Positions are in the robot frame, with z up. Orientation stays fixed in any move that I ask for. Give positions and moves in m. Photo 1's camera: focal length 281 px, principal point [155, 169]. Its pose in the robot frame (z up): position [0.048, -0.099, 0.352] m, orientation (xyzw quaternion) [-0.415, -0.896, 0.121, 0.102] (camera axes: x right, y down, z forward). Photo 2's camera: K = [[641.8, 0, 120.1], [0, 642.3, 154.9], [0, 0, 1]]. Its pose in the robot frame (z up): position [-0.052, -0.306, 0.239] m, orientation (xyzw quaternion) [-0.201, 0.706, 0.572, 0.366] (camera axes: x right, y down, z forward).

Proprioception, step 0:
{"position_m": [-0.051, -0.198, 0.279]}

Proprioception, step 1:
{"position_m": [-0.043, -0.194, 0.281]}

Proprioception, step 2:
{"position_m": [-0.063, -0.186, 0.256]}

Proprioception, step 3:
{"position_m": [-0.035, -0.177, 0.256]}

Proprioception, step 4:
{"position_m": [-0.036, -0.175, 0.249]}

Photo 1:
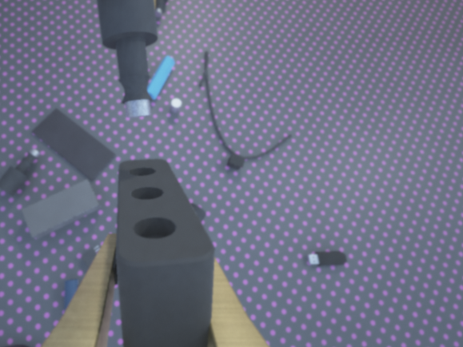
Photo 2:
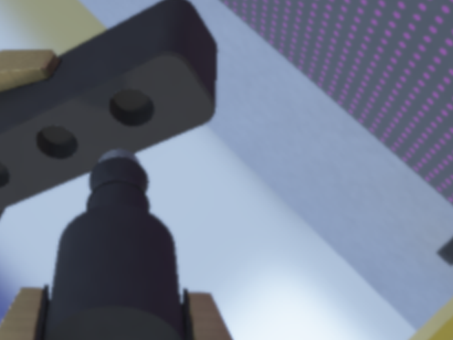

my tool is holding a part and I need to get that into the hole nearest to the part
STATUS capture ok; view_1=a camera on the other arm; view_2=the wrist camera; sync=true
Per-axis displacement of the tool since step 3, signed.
[-0.001, 0.002, -0.007]
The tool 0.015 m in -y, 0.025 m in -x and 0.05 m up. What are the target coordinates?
[-0.061, -0.190, 0.299]
